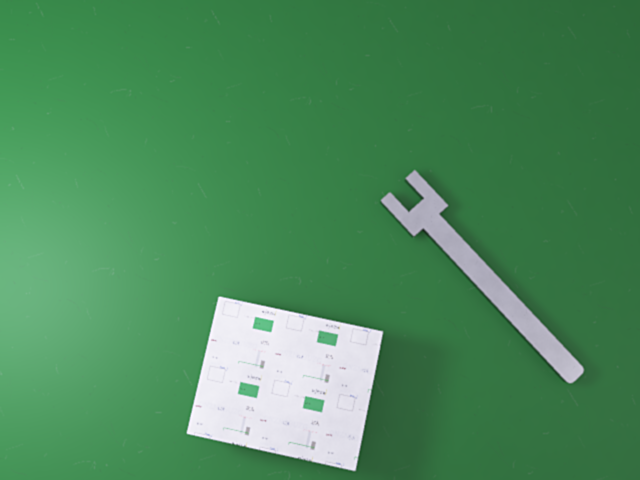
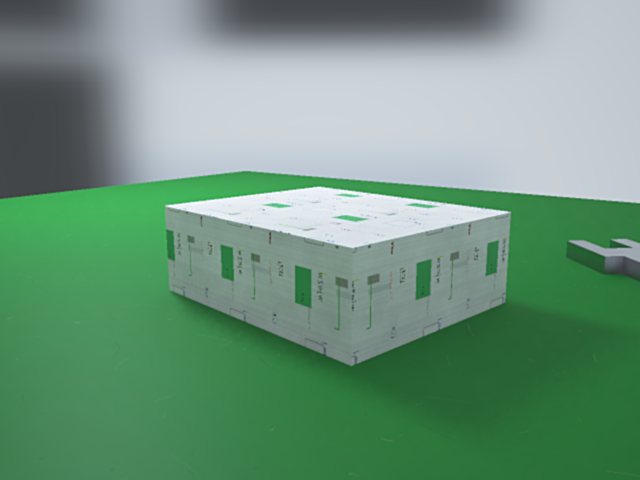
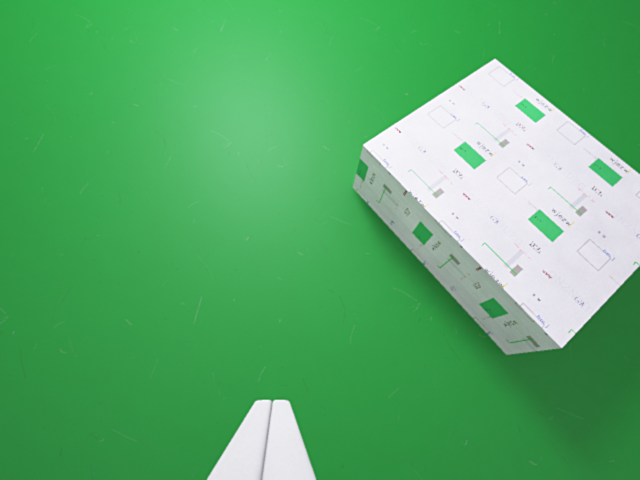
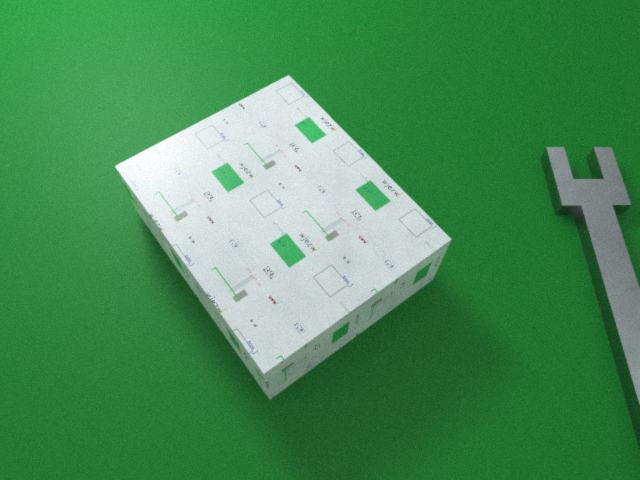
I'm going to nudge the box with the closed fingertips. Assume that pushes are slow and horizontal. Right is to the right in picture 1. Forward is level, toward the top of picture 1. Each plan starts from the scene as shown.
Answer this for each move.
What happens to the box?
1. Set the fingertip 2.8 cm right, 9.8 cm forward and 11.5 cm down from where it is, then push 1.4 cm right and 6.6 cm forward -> It slides, and turns counterclockwise by about 10° (seen from above).
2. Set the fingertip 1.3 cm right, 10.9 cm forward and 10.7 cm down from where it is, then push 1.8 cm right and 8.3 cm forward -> It slides along with almost no turn.
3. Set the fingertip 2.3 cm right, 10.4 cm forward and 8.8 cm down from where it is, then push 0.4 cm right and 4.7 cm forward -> It slides along with almost no turn.
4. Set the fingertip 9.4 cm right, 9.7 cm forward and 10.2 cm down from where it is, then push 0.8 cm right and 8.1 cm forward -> It slides, and turns counterclockwise by about 25° (seen from above).
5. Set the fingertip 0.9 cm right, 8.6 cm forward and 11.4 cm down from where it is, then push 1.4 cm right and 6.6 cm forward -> It slides along with almost no turn.
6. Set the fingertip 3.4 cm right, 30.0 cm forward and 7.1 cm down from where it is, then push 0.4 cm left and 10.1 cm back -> It slides along with almost no turn.
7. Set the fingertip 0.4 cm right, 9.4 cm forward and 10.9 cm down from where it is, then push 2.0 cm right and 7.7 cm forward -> It slides along with almost no turn.
